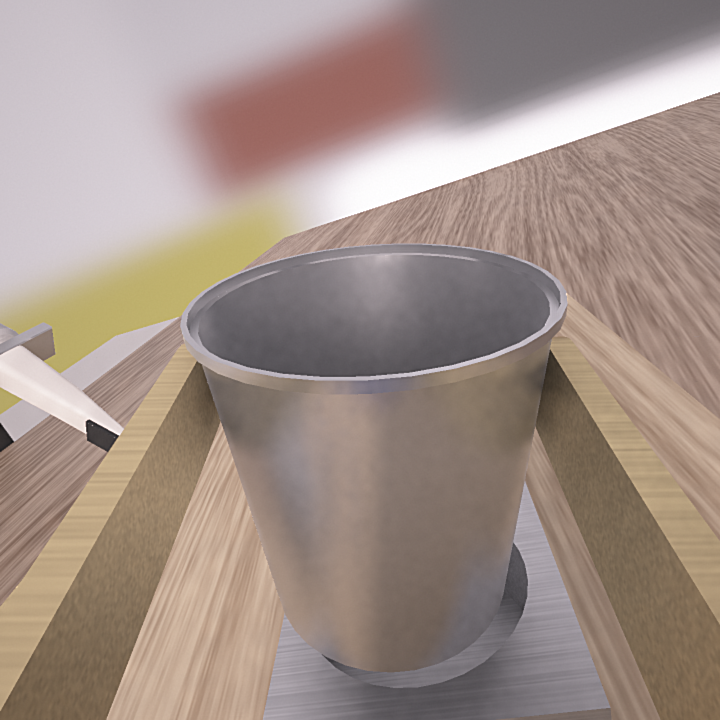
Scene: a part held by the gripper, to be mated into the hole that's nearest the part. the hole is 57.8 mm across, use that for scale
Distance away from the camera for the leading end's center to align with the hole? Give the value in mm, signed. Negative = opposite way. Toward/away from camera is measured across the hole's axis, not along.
7.3
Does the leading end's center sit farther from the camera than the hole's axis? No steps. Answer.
no
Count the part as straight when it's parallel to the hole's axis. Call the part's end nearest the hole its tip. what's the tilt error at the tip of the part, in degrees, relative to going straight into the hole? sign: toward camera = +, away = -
-4°
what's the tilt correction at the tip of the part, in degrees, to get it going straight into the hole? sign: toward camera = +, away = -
+4°
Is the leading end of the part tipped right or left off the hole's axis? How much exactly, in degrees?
left, 9°
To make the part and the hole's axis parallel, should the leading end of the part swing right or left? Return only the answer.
right
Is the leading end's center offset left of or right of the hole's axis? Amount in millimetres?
left, 4.4 mm
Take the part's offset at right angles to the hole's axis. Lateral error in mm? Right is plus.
-4.4 mm
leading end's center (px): (389, 565)
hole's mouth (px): (412, 580)
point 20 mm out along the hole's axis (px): (396, 520)
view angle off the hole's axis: 44°
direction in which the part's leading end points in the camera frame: [0.07, 0.89, 0.44]
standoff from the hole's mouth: 13.9 mm
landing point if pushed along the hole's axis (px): (401, 607)
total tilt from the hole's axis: 10°
